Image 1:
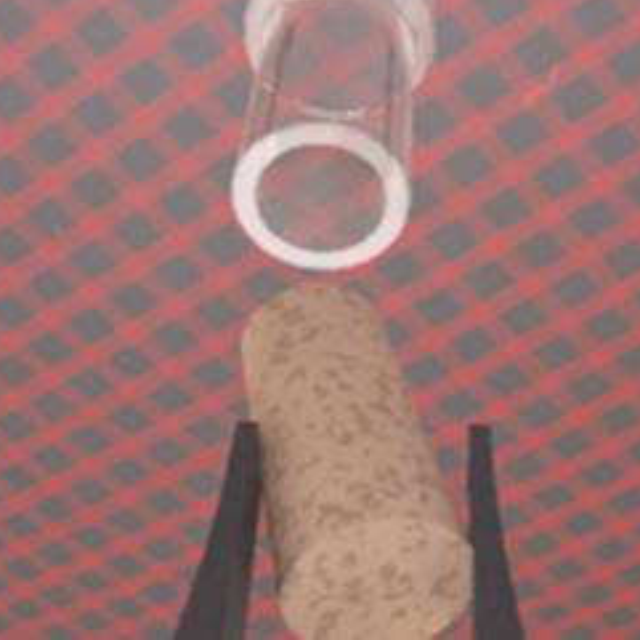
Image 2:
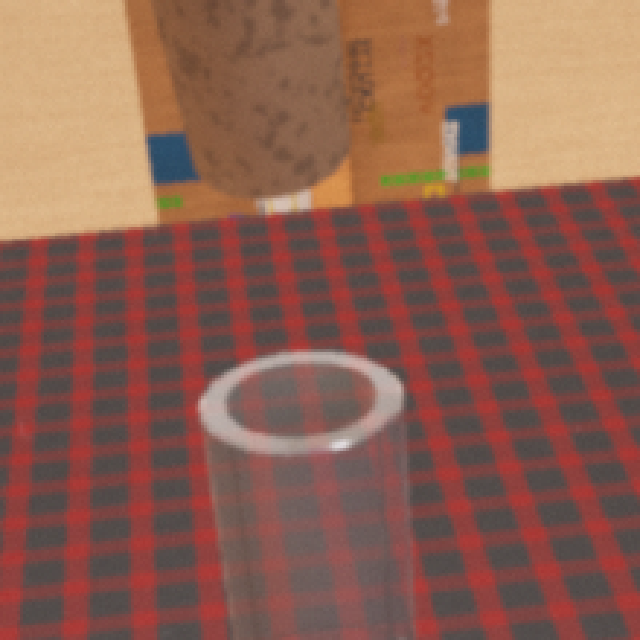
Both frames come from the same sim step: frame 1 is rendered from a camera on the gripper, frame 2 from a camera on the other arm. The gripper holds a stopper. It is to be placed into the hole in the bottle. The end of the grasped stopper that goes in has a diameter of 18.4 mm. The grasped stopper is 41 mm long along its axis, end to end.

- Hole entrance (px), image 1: [320, 199]
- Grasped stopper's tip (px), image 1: [312, 342]
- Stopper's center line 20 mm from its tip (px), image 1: [341, 450]
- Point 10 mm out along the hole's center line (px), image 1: [315, 243]
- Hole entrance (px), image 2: [301, 398]
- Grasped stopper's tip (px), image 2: [271, 150]
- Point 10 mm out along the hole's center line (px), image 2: [293, 320]
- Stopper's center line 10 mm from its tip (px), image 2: [256, 61]
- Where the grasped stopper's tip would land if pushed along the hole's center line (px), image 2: [297, 401]
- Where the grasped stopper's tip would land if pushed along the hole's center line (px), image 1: [327, 199]
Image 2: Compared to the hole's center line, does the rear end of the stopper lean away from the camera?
No
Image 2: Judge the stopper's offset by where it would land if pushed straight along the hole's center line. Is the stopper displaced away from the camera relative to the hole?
No
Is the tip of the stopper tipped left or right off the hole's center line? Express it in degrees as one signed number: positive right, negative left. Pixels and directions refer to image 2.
4
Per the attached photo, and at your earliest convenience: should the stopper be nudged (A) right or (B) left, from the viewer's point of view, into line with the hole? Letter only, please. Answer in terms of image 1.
B
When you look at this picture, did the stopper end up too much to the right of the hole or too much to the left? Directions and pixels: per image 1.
right
